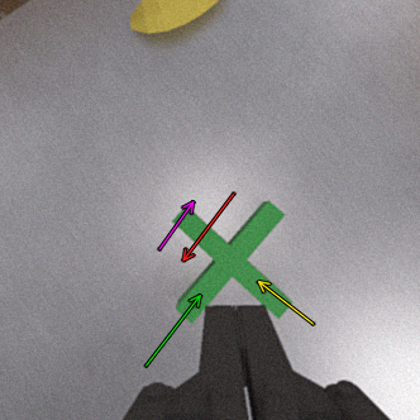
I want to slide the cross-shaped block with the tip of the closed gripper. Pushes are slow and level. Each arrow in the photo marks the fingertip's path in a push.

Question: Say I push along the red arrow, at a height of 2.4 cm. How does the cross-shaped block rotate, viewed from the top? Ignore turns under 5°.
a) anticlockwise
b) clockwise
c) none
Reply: a
